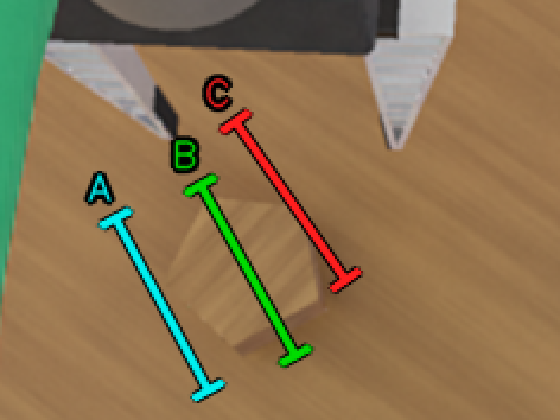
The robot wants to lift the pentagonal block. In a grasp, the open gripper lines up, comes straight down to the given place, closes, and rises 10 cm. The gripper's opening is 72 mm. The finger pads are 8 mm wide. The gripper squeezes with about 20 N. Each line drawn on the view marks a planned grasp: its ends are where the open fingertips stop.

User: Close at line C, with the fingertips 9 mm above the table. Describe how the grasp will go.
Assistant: A finger catches its edge, and pushes it aside.
